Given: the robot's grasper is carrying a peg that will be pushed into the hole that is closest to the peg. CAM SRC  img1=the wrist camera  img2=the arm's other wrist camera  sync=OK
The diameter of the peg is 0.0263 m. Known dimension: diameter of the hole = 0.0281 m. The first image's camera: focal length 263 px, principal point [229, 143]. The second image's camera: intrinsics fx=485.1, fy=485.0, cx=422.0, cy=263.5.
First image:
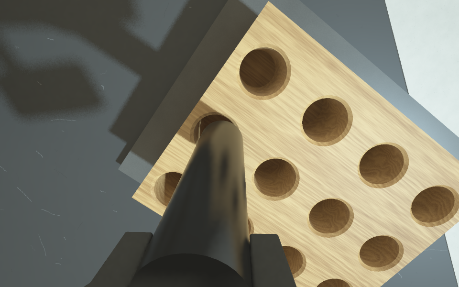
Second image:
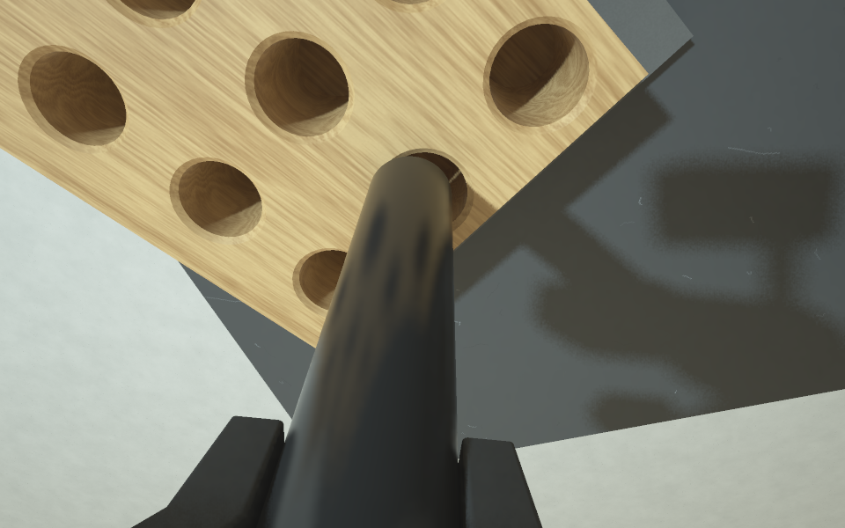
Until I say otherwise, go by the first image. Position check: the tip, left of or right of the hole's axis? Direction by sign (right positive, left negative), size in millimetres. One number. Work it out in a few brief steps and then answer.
Tip at [221, 141], hole at [215, 137]
Gap along the axis ≈ 4.3 mm
Pushed straight in, it lands at [222, 139]
Its miss has a component of 7.4 px right
Scale that way ≈ 1.58 px/mm
Offset = 7.4 / 1.58 = 4.7 mm
Answer: 4.7

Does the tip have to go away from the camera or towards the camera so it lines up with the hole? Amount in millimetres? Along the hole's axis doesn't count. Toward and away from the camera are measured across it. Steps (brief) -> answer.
The first image: tip at [221, 141], hole at [215, 137]
The second image: tip at [410, 196], hole at [424, 196]
Let g be the gap along the axis, d the offset away from the first image's camera, and s the offset to the right in the first image
s ≈ 4.7 mm
In the first image it looks 1.4 mm out along the axis: 0.3 g + 0.95 d - 0.05 s = 1.4
In the second image it looks 0.4 mm out along the axis: 0.42 g - 0.88 d - 0.23 s = 0.4
Solving: g = 4.3 mm, d = 0.4 mm
Answer: towards, 0.4 mm
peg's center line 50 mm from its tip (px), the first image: [215, 175]
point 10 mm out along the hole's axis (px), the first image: [213, 141]
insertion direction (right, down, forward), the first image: [0.03, -0.31, 0.95]
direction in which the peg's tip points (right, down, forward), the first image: [0.03, -0.31, 0.95]
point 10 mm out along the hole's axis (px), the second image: [423, 209]
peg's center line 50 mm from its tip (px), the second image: [396, 287]
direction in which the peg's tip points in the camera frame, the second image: [0.04, -0.54, 0.84]
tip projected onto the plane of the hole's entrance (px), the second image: [411, 190]
